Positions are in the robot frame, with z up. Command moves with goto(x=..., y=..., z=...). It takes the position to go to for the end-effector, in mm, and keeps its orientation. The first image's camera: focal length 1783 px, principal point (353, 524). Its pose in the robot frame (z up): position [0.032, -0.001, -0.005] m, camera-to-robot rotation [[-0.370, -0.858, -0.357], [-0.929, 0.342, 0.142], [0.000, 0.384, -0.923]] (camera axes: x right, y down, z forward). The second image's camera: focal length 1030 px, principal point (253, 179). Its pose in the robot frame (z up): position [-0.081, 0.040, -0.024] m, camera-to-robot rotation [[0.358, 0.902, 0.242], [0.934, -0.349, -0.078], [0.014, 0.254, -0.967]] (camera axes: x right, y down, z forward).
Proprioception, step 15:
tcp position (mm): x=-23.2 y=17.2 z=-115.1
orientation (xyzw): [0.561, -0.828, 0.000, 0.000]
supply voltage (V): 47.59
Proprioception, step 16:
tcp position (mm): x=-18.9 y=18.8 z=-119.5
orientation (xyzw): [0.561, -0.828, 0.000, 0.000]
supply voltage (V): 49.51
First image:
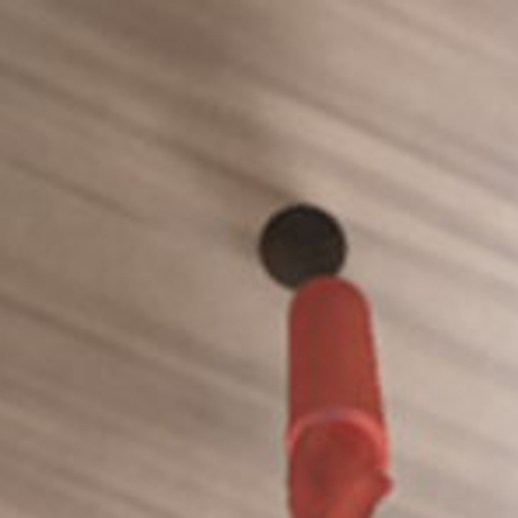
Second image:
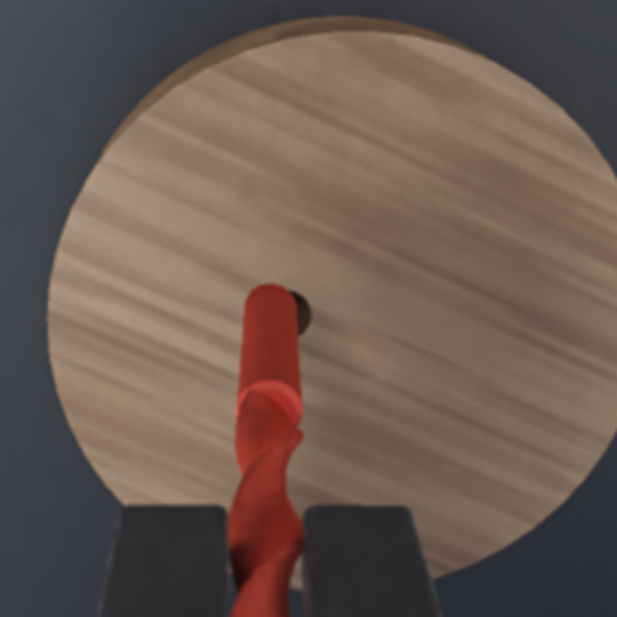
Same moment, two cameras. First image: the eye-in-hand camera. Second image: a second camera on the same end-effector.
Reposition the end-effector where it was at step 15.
goto(x=-23.2, y=17.2, z=-115.1)
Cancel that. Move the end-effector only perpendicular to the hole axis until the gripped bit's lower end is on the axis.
goto(x=-13.0, y=19.7, z=-119.5)
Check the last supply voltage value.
49.51 V
